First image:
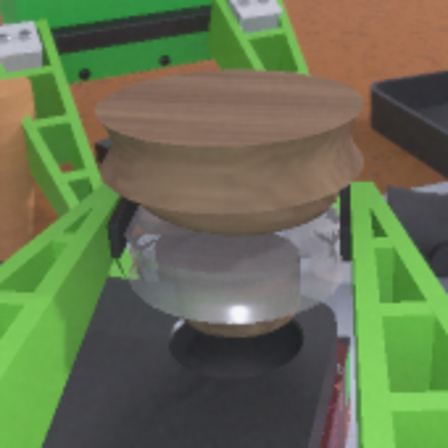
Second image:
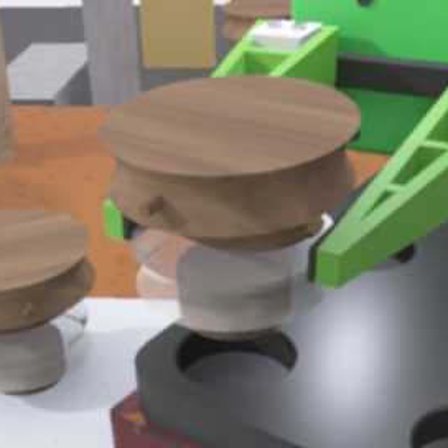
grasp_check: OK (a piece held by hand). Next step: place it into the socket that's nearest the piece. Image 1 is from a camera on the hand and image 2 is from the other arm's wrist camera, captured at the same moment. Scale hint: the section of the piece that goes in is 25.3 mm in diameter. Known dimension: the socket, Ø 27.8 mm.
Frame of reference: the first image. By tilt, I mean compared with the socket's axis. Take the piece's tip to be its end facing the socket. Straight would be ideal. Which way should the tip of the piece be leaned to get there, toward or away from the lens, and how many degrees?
Away from the lens, 2°
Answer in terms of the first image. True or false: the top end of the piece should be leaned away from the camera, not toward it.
False
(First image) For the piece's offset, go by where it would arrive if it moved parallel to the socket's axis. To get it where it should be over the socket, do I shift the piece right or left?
left
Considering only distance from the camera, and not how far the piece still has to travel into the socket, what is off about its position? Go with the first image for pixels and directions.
It is too close to the camera
